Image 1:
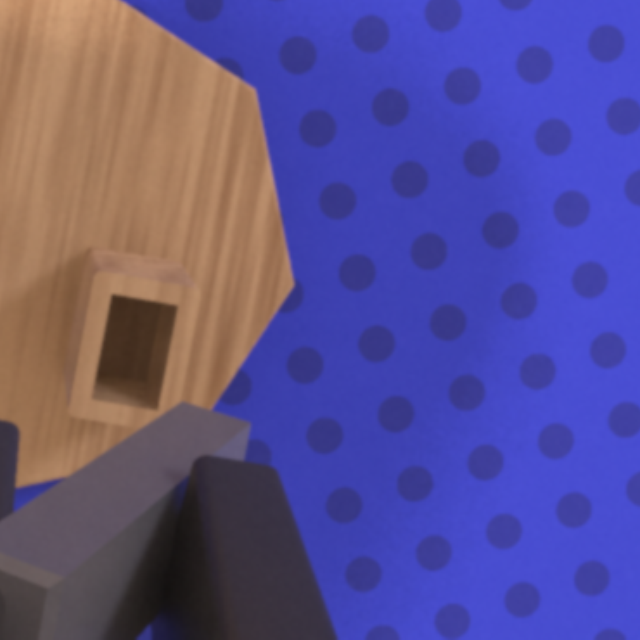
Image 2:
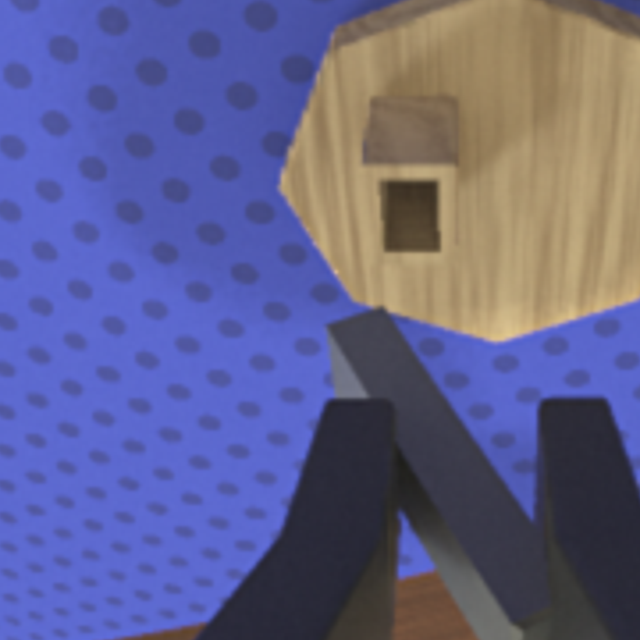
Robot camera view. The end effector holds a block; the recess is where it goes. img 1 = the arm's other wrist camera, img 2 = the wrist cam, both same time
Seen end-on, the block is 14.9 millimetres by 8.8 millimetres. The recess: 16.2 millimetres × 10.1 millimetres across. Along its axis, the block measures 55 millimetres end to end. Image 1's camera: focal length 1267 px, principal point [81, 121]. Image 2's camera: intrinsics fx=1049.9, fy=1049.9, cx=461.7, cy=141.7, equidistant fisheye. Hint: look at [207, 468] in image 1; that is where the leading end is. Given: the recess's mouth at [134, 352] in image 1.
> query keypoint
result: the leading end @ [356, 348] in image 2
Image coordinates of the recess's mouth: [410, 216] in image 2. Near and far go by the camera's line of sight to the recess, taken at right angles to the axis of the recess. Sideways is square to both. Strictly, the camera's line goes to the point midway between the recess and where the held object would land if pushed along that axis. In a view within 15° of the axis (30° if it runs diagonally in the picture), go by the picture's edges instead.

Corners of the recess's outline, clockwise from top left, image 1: [111, 293], [178, 305], [157, 410], [91, 399]
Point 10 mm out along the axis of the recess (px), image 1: [141, 370]
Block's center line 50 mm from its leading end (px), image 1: [24, 624]
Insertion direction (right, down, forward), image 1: [-0.05, -0.07, 1.00]
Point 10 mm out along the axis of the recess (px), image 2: [408, 254]
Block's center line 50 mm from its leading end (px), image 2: [525, 613]
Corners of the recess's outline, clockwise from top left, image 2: [378, 179], [438, 179], [440, 252], [383, 252]
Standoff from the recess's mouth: 35 mm
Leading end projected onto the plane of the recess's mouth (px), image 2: [371, 198]
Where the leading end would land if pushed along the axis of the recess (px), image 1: [171, 386]
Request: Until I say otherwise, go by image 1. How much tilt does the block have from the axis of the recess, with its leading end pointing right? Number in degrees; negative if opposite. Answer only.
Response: 24
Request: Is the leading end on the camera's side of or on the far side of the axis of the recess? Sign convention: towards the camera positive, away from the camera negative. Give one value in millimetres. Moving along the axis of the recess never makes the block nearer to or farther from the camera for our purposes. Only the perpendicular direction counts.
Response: -7
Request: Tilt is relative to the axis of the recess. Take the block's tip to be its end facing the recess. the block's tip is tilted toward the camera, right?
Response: no
